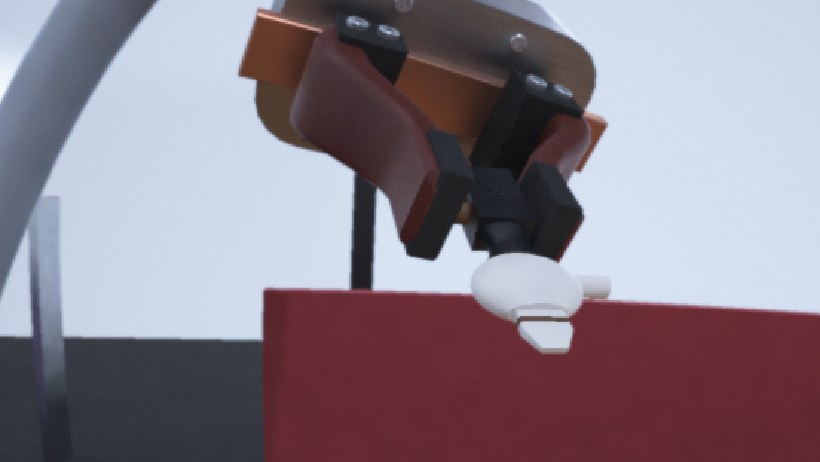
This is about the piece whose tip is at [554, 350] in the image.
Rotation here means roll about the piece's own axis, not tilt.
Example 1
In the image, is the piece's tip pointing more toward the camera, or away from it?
toward
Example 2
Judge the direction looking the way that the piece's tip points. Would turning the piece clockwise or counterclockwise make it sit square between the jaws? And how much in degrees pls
13 degrees counterclockwise
